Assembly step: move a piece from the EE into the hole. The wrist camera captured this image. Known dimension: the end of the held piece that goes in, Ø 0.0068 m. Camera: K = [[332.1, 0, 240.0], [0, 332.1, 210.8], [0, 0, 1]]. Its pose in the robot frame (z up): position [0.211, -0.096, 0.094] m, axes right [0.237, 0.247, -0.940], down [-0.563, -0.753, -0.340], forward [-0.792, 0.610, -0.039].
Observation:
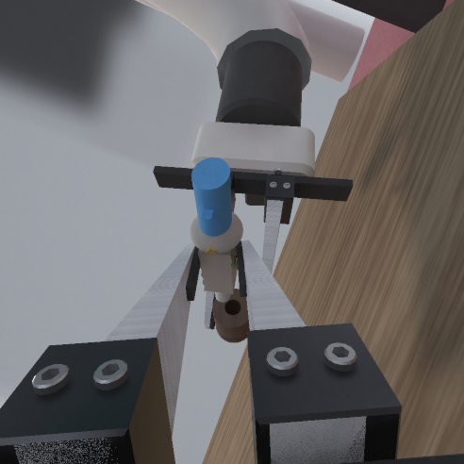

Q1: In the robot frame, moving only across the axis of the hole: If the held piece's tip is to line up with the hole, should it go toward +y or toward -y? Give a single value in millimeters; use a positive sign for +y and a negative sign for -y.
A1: 1.2
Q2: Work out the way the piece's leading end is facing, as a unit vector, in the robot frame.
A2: [-0.96, -0.04, -0.26]
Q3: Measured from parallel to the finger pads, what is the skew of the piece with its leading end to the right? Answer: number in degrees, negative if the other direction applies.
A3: -1
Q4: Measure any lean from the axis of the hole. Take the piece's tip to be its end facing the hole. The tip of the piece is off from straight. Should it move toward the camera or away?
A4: away
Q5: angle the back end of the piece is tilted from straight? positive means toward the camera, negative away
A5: -2°
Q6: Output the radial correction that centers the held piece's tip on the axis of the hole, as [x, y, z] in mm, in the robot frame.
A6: [1.0, 1.2, -3.7]
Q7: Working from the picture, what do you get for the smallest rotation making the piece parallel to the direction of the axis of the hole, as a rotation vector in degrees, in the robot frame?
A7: [1, 0, -2]
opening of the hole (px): [232, 307]
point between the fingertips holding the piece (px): [219, 247]
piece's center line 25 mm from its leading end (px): [220, 265]
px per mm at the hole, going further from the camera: 2.0
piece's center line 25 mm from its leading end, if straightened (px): [219, 267]
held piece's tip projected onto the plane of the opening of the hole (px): [224, 307]
